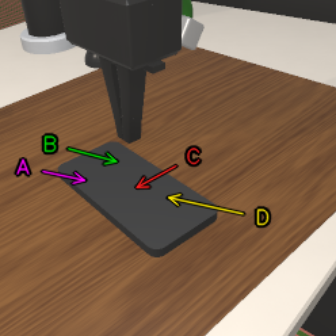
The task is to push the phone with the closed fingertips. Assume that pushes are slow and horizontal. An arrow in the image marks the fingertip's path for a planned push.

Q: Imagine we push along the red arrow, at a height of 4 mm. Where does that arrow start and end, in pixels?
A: From [176, 165] to [137, 187]

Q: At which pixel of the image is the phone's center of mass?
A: [131, 190]

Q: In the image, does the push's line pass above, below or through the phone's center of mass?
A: Through it

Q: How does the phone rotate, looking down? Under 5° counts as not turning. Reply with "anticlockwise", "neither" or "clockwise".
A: neither
